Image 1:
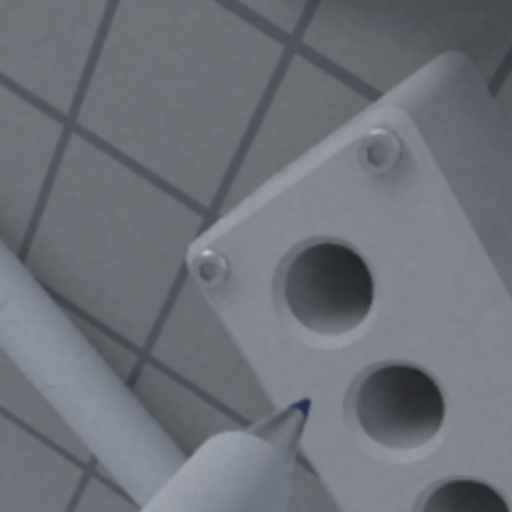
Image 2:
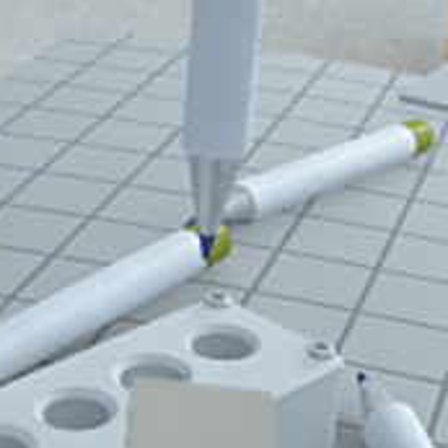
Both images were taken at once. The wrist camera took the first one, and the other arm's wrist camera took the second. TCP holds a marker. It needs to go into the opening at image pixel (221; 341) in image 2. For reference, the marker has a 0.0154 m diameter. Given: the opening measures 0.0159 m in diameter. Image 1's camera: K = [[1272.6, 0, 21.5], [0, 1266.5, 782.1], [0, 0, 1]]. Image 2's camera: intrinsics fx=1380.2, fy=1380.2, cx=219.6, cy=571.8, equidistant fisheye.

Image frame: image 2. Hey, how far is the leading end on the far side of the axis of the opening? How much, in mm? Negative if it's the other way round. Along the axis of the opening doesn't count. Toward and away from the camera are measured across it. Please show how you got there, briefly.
Image 2: leading end at (205, 258), opening at (221, 341)
Image 1: leading end at (306, 402), opening at (324, 294)
Let g be the gap along the axis, d the offset away from image 2's camera, and s the offset to the right in image 2
s ≈ -5.4 mm
In image 2 it looks 19.3 mm out along the axis: 0.88 g + 0.48 d = 19.3
In image 1 it looks 9.9 mm across the axis (right is positive): -0.88 d - 0.47 s = 9.9
Solving: g = 26.5 mm, d = -8.4 mm
Answer: -8.4
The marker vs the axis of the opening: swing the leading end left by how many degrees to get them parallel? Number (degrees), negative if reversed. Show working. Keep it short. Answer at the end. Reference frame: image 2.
Leading end at (205, 258)
50 mm back along its center line: (223, 57)
If it were straight, that would be at (218, 56)
The difference has a component of 5.2 px right
At about 4.57 px/mm, that's 5.2 / 4.57 = 1.1 mm
Its rear end leans asin(1.1 / 50) = 1° that way, so its leading end points left
Answer: -1
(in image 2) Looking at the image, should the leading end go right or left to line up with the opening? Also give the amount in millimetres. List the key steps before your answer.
Leading end at (205, 258), opening at (221, 341)
Gap along the axis ≈ 26.5 mm
Pushed straight in, it lands at (199, 356)
Its miss has a component of 21.9 px left
Scale that way ≈ 4.04 px/mm
Offset = 21.9 / 4.04 = 5.4 mm
Answer: right, 5.4 mm
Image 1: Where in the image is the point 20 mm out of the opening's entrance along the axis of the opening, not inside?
(281, 339)
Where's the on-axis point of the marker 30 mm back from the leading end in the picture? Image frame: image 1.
(236, 485)
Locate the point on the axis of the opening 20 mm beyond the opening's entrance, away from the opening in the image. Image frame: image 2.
(227, 269)
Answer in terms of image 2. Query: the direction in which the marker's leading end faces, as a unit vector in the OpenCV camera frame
[-0.08, 0.78, 0.63]
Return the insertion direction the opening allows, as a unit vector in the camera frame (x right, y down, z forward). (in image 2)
[-0.06, 0.79, 0.62]
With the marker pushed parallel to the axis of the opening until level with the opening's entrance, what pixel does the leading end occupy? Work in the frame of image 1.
(361, 338)
